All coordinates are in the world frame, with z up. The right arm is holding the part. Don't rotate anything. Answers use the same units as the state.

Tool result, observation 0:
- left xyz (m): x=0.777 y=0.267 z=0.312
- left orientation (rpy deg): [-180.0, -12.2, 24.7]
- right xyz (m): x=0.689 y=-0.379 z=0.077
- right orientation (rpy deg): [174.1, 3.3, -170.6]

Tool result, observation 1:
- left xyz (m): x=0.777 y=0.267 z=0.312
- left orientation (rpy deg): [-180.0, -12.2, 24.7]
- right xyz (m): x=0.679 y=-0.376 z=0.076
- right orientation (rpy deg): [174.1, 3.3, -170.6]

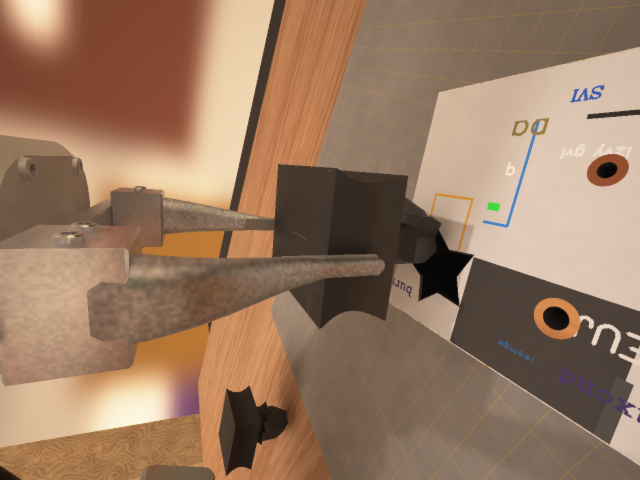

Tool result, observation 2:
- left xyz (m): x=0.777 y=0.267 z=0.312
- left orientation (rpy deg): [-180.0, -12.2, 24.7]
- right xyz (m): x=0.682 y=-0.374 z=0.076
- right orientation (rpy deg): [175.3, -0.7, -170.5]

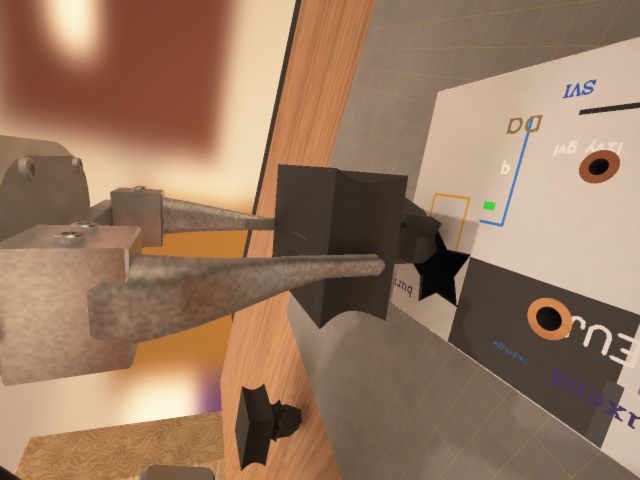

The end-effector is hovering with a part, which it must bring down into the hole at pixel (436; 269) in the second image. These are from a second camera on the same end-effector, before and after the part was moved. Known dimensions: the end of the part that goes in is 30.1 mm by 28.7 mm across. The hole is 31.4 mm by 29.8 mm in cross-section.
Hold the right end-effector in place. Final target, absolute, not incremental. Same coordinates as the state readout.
x=0.682 y=-0.374 z=0.076
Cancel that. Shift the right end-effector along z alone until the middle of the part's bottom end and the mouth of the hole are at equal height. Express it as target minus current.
x=0.000 y=0.000 z=-0.001
